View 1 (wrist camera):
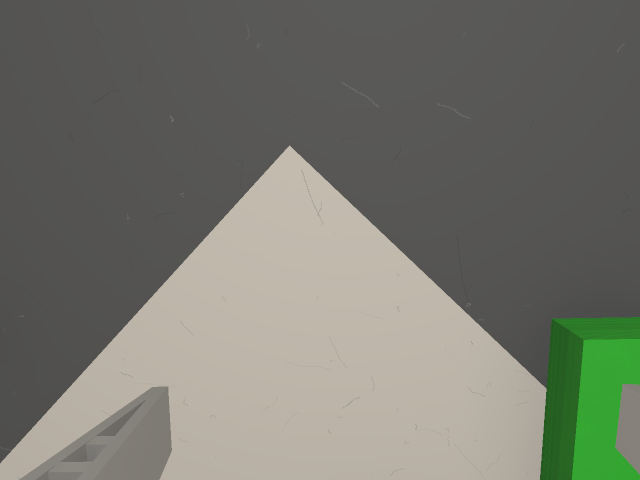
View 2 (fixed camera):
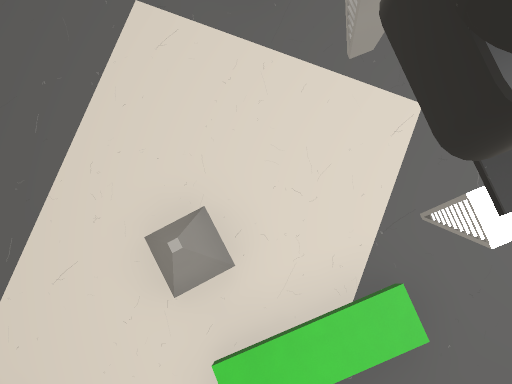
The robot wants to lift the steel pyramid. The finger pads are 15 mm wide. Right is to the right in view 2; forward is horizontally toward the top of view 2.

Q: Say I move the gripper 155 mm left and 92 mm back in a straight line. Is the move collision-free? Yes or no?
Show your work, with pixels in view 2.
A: Path of the gripper's tip: [395, 129] to [113, 297]
Height above the table: 102 mm to 102 mm
Nothing is in the way.
Answer: Yes
